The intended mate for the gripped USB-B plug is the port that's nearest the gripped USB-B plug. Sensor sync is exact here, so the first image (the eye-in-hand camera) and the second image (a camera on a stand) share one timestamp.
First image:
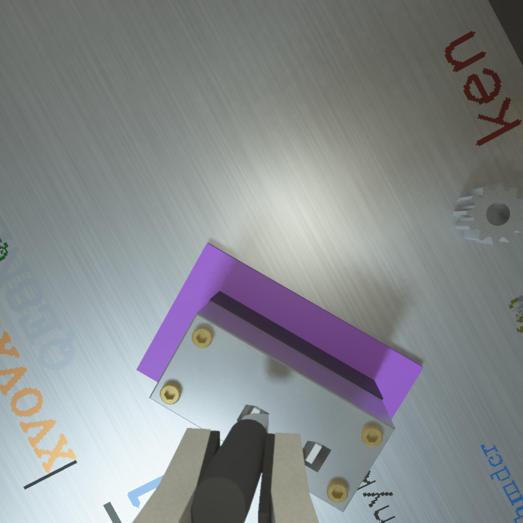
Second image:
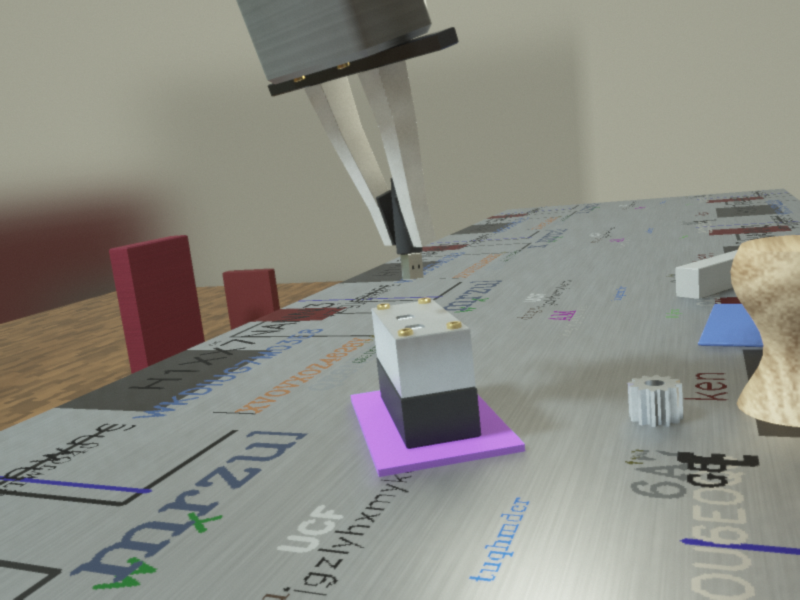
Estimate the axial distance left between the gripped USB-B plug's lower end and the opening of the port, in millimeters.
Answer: 17.2
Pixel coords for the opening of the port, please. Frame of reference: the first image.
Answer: (252, 418)
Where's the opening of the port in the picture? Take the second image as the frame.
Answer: (404, 316)
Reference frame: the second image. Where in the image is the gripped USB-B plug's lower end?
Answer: (412, 279)
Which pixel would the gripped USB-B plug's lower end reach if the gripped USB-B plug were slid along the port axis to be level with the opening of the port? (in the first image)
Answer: (260, 405)
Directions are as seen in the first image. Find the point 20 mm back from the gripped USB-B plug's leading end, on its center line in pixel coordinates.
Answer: (243, 454)
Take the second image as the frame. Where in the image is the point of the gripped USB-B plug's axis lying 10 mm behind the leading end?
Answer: (410, 257)
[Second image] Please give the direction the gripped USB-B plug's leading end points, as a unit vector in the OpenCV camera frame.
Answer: [0.09, 0.99, 0.09]
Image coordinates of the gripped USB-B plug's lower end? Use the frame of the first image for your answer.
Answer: (255, 427)
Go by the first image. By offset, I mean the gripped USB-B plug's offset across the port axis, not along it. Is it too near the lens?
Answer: Yes
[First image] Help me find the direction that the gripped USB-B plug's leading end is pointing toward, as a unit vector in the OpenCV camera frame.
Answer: [0.14, 0.02, 0.99]
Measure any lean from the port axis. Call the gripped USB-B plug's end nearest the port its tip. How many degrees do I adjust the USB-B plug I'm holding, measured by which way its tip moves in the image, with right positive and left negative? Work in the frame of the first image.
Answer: -5°
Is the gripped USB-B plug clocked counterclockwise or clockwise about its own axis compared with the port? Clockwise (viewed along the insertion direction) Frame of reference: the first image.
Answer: Counterclockwise
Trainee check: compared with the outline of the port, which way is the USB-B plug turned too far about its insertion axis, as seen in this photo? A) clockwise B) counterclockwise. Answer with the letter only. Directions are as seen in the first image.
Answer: B
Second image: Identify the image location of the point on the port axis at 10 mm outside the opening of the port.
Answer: (402, 295)
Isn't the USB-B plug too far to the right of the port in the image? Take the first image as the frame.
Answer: Yes
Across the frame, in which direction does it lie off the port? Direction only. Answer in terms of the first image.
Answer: right
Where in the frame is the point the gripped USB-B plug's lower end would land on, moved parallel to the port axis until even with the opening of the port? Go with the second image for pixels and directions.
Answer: (415, 315)
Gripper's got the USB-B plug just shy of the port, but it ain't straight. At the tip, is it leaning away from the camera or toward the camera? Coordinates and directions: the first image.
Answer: Away
